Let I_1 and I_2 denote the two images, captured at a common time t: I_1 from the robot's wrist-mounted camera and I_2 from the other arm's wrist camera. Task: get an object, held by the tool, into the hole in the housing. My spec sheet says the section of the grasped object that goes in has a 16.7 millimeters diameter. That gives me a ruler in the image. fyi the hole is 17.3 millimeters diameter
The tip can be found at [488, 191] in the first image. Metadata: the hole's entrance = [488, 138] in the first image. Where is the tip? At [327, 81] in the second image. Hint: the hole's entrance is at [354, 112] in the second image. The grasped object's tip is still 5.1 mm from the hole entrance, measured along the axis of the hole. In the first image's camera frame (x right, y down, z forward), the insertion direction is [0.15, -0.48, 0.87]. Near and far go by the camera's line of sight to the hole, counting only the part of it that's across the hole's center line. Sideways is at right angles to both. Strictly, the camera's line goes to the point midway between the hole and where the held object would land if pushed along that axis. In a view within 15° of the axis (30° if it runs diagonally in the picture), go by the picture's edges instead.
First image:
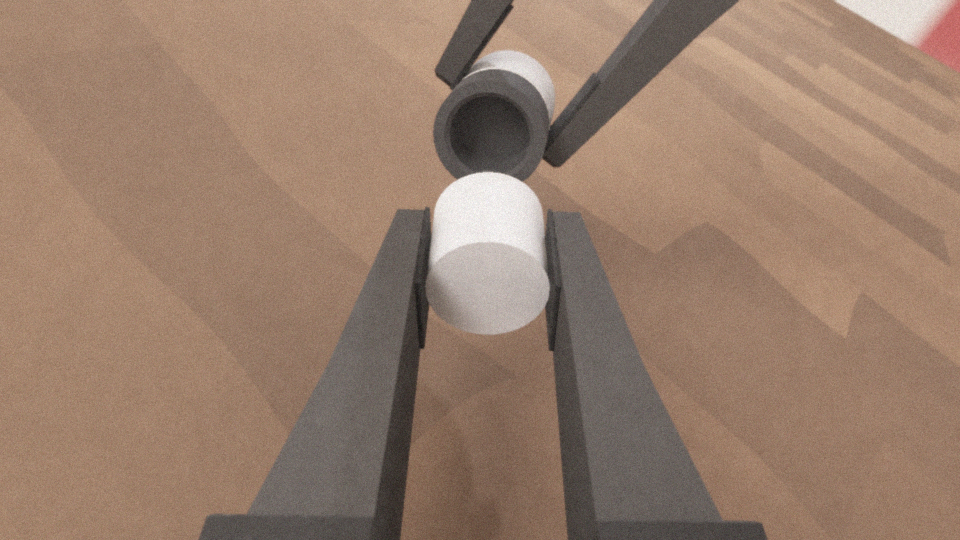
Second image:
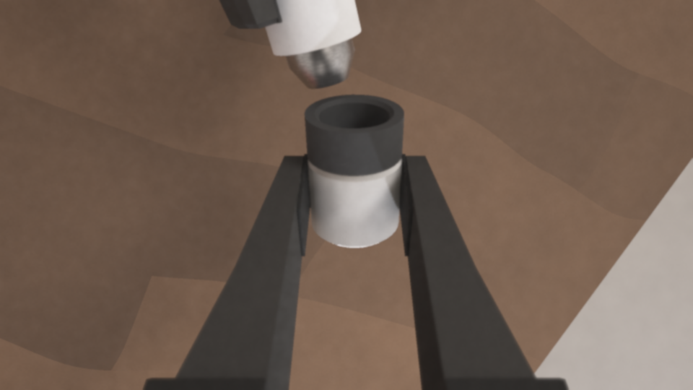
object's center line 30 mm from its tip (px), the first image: [487, 285]
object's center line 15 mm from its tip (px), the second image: [311, 19]
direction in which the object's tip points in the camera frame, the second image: [0.23, 0.86, 0.46]
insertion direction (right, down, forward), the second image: [0.01, 0.85, 0.53]
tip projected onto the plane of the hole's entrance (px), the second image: [328, 100]
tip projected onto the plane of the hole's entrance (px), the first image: [492, 183]

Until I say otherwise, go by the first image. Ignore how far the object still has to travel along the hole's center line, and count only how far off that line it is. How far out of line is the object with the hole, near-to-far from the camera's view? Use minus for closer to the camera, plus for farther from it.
+9.1 mm

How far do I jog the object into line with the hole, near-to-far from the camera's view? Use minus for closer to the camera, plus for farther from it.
-9.1 mm

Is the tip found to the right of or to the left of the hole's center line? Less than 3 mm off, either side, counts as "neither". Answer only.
right

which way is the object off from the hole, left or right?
right

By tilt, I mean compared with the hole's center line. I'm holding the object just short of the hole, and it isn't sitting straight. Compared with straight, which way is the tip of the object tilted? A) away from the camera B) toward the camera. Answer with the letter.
B

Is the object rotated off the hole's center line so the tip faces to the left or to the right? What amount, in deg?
left, 12°

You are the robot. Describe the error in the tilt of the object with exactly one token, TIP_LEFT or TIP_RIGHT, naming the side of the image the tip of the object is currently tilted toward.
TIP_LEFT

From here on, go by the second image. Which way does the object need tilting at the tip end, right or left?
Left

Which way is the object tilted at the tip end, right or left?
Right
